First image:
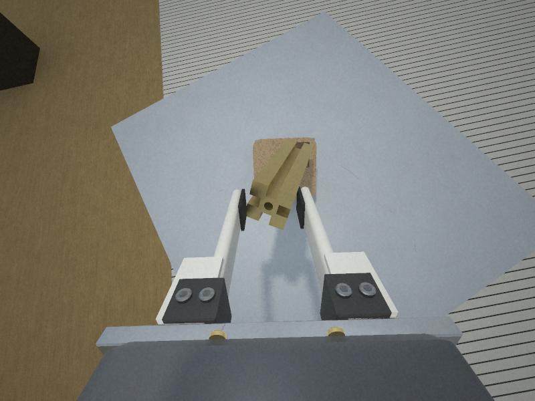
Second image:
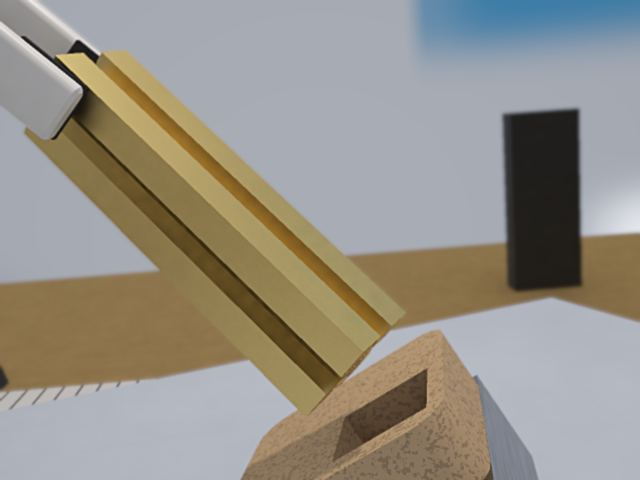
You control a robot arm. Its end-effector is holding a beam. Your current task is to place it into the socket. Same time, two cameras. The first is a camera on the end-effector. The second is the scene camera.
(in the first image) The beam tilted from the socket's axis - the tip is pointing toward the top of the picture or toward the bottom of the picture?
up

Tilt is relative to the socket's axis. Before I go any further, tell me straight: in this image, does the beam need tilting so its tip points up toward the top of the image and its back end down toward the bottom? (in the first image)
No

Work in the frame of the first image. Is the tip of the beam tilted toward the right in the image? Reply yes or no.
yes

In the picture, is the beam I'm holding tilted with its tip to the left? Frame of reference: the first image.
No

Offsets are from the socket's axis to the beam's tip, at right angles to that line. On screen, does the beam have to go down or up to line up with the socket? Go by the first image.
Down

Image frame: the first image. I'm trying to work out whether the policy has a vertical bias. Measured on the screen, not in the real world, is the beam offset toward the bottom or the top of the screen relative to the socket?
Top

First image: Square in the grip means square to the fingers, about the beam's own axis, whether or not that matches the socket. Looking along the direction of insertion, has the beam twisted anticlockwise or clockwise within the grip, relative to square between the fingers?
clockwise

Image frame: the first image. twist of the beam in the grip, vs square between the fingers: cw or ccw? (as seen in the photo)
cw

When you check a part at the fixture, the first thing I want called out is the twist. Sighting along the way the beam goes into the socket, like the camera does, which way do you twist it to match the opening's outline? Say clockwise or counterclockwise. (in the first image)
counterclockwise

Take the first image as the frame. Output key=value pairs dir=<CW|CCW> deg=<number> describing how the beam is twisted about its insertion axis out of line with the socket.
dir=CW deg=19.0
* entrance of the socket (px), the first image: [296, 155]
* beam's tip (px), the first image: [296, 153]
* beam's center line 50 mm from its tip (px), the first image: [288, 168]
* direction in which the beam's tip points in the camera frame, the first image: [0.27, -0.47, 0.84]
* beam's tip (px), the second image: [357, 363]
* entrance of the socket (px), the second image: [382, 412]
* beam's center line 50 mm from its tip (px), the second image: [237, 247]
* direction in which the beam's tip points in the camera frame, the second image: [0.72, 0.67, -0.19]
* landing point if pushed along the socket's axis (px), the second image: [388, 408]
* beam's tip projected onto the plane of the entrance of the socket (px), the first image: [296, 153]
